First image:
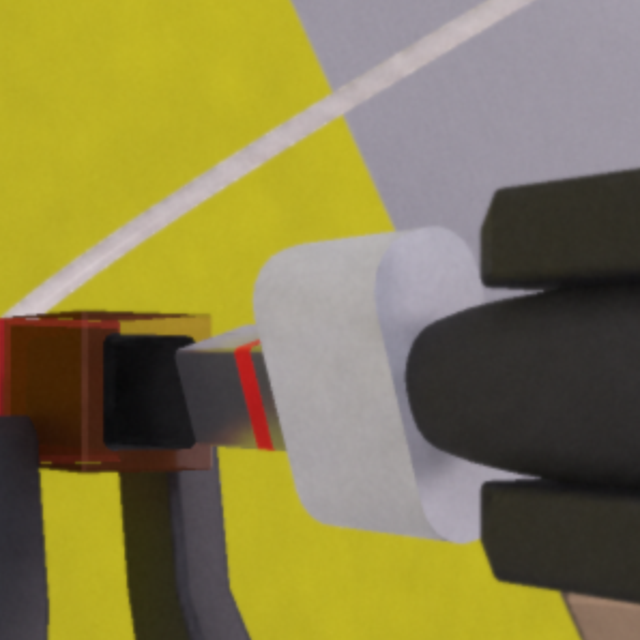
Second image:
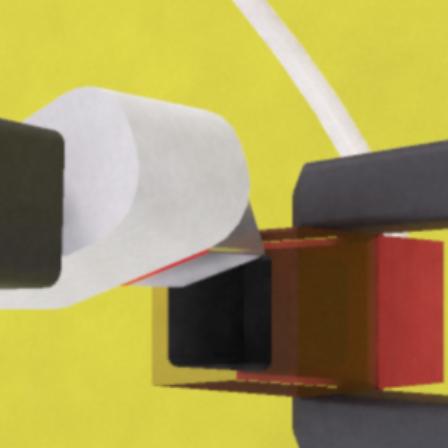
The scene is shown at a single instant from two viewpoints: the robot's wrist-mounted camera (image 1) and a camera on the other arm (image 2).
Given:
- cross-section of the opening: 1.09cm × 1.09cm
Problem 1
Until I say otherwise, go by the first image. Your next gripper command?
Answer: Turn the held part 17 degrees clockwise, as seen from its back end. Shift the held part 1 mm down in the image and 8 mm towards the camera. Then guide it straight in.

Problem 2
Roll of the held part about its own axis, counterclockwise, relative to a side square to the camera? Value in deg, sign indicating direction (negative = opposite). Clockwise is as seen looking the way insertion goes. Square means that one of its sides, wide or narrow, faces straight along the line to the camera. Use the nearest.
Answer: 17

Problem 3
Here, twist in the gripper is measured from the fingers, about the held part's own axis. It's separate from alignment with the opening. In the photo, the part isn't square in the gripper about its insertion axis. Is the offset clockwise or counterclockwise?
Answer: Counterclockwise

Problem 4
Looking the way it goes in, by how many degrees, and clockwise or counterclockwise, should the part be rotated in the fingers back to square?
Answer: It should be rotated 17° clockwise back to square.
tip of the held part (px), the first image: (221, 384)
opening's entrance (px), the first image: (150, 392)
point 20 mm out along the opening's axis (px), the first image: (306, 393)
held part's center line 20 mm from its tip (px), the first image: (383, 385)
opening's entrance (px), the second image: (216, 312)
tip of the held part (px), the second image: (208, 225)
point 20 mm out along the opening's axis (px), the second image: (73, 312)
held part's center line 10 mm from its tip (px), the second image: (142, 219)
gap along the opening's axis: 0 mm
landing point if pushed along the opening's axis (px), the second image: (209, 225)
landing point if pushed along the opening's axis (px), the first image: (220, 384)

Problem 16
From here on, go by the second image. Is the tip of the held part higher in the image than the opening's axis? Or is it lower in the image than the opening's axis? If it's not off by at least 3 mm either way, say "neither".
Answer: higher

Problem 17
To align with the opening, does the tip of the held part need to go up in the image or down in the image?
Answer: down
